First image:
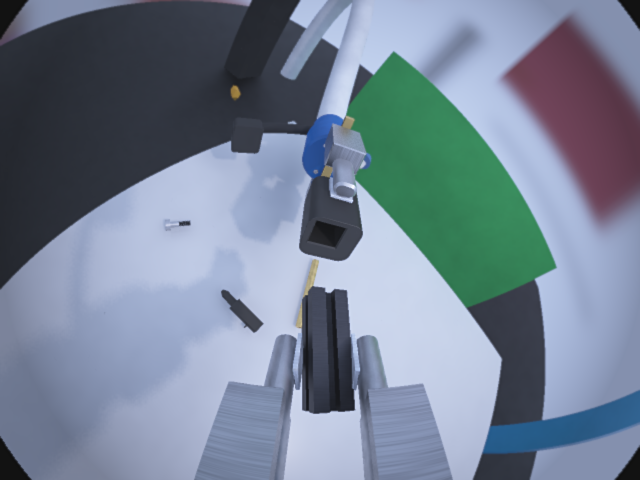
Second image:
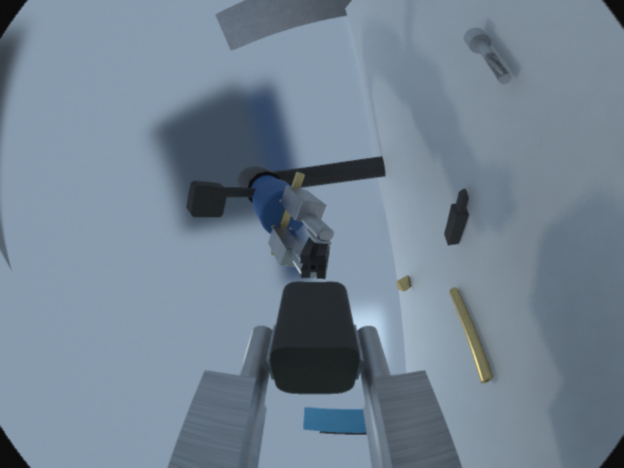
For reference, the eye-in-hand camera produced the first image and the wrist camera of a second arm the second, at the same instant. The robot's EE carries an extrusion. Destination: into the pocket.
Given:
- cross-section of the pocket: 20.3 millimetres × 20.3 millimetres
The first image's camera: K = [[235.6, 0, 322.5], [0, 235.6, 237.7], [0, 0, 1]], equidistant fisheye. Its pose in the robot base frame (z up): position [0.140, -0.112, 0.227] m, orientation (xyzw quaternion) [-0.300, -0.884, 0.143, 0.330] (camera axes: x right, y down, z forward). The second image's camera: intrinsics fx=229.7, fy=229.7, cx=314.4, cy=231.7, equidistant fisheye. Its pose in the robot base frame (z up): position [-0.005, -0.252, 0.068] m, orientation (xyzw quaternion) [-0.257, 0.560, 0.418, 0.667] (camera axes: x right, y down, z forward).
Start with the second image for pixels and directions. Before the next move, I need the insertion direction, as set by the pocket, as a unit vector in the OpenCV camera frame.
[0.00, 0.34, -0.94]
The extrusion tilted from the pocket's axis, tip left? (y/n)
Yes
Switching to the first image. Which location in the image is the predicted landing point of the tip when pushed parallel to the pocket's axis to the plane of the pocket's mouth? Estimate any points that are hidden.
(324, 238)
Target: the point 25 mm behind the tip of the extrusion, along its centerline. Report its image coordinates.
(325, 338)
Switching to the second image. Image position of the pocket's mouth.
(307, 301)
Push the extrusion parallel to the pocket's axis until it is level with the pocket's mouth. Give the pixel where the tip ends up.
(312, 301)
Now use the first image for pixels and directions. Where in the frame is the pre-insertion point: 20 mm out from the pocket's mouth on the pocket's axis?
(326, 258)
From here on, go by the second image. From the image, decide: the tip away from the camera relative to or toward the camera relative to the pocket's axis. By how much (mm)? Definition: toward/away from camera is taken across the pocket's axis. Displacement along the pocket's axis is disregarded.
0.2 mm toward
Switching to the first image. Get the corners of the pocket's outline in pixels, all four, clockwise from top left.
(316, 221), (345, 229), (334, 248), (307, 241)
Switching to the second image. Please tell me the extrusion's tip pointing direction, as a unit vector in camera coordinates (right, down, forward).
[-0.11, 0.26, -0.96]
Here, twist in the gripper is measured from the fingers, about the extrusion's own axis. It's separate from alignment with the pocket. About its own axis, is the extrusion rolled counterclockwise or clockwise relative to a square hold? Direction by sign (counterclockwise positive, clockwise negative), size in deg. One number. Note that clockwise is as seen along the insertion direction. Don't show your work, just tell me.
-20.3
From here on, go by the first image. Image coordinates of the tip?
(323, 295)
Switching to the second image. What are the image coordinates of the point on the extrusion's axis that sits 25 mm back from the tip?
(316, 255)
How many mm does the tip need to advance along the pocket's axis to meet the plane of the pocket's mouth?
44.4 mm
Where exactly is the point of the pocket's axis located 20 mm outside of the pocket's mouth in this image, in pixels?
(308, 284)
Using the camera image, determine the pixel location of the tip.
(313, 267)
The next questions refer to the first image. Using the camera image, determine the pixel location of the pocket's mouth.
(326, 235)
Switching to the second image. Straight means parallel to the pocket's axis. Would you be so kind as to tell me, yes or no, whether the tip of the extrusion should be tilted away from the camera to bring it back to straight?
Yes
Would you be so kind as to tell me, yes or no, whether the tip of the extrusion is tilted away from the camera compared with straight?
No
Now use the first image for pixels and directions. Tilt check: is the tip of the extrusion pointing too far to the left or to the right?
left
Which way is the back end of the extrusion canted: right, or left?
It's canted right.
